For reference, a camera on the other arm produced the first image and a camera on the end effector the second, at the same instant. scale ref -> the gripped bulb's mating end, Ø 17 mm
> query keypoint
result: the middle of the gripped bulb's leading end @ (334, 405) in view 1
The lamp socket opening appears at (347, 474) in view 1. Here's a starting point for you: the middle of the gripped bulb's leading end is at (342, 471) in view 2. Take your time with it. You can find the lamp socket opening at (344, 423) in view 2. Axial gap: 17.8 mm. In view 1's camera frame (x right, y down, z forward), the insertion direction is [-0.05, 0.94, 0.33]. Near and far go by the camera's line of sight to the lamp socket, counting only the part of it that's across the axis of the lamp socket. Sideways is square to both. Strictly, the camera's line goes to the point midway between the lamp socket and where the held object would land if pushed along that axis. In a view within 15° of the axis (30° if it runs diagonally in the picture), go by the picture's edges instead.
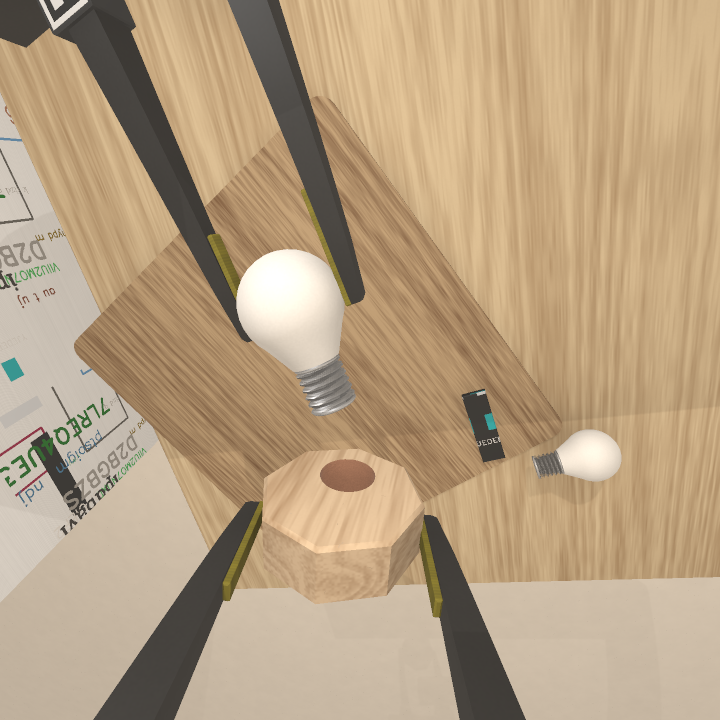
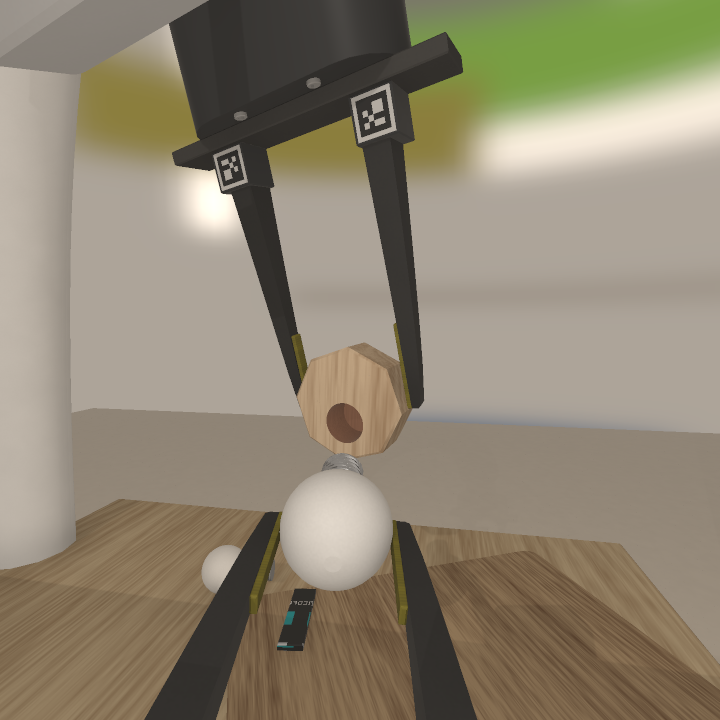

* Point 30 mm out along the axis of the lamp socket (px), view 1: (351, 391)
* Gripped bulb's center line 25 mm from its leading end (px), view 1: (306, 339)
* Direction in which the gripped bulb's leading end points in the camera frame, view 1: [0.36, 0.91, 0.21]
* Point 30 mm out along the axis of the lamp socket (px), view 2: (307, 445)
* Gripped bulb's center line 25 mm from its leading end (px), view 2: (338, 504)
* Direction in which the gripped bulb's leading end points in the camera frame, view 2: [0.01, -0.20, 0.98]
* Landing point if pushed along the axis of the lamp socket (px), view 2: (361, 456)
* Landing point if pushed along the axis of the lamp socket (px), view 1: (333, 449)
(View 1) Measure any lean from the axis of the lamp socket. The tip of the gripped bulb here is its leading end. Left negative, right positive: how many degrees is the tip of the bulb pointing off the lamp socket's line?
24.1°
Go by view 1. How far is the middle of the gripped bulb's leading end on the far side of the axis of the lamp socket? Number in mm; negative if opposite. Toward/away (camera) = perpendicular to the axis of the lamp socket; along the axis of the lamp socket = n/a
+15.2
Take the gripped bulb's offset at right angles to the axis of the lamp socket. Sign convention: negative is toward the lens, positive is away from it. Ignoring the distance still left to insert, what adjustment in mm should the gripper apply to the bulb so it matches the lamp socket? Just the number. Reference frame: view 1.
-15.2
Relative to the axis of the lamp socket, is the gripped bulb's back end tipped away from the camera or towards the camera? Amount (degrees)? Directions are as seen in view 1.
6.9° away
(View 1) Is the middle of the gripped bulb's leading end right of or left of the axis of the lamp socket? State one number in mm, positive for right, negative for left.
-5.4
